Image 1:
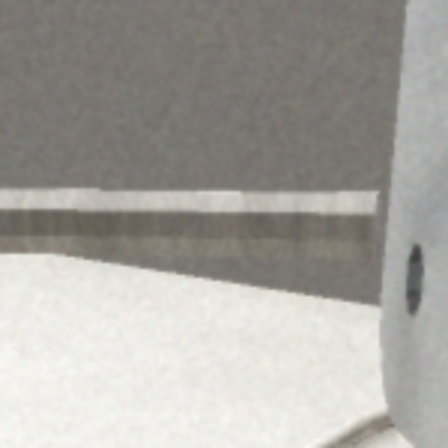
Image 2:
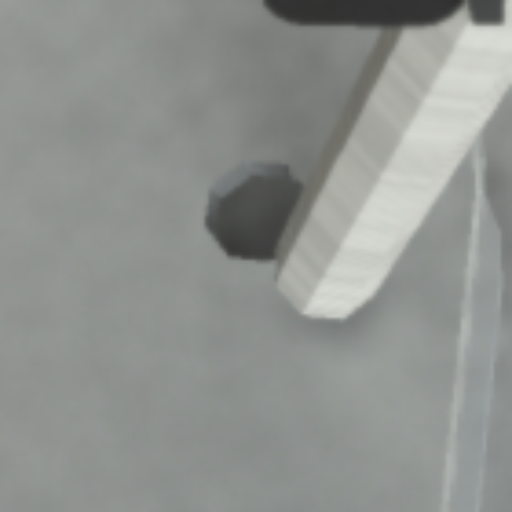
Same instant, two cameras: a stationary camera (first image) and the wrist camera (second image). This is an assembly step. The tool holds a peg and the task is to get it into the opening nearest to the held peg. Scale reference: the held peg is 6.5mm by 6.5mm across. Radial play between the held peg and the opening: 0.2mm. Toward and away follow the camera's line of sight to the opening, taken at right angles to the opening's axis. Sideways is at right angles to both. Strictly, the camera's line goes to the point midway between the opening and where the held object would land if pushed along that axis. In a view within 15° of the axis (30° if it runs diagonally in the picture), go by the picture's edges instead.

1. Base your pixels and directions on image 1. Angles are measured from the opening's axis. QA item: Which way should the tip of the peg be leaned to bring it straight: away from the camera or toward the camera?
The tip should be leaned 18° away from the camera.
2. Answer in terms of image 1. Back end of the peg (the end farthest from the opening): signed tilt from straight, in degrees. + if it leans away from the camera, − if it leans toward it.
18°
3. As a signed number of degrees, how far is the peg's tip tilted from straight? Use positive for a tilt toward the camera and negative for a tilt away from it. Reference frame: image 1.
+18°
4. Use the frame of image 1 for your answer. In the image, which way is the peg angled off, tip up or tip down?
Tip up
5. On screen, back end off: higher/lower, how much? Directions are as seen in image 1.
Lower, 4°
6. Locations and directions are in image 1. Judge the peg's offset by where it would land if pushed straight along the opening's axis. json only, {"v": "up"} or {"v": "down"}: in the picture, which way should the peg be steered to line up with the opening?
{"v": "down"}
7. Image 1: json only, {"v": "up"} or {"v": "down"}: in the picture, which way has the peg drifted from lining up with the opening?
{"v": "up"}
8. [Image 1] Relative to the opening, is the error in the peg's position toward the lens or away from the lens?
Away from the lens
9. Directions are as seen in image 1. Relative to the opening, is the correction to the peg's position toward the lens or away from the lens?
Toward the lens
